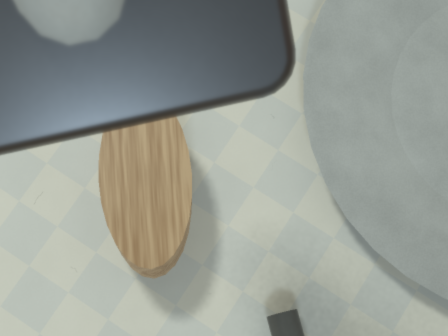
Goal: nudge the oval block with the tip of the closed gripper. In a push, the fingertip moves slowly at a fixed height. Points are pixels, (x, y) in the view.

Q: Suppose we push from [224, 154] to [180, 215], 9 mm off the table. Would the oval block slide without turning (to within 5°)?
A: No.
